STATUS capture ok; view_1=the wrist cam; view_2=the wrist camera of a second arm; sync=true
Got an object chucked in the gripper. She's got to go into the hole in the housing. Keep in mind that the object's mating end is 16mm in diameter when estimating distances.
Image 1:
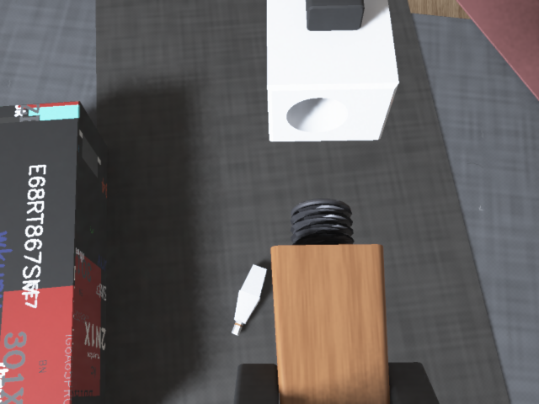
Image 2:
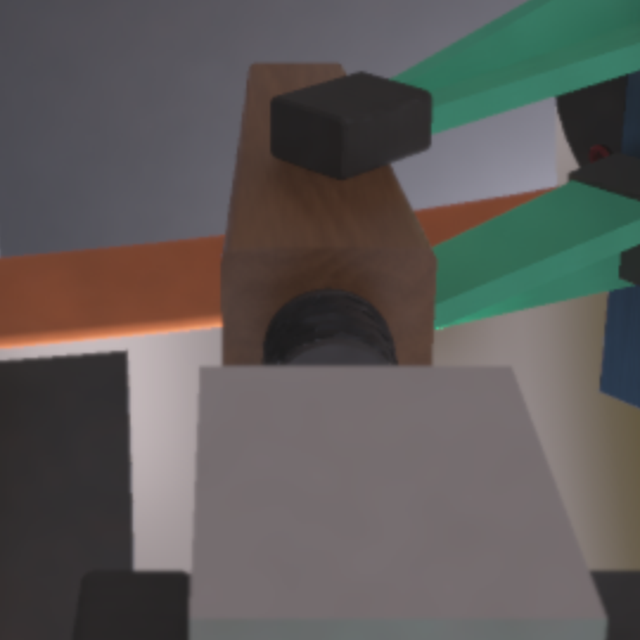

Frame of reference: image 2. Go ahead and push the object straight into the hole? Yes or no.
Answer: Yes. It's lined up and straight, so push it straight in.
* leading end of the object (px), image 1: (320, 210)
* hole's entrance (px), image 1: (317, 116)
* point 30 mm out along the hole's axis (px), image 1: (322, 214)
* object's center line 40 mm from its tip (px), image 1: (329, 372)
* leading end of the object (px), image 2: (334, 403)
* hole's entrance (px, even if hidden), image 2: (355, 555)
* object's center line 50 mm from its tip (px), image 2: (311, 228)
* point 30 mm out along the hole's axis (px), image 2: (334, 395)
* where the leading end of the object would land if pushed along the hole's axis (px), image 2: (355, 558)
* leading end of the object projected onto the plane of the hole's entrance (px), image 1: (315, 116)
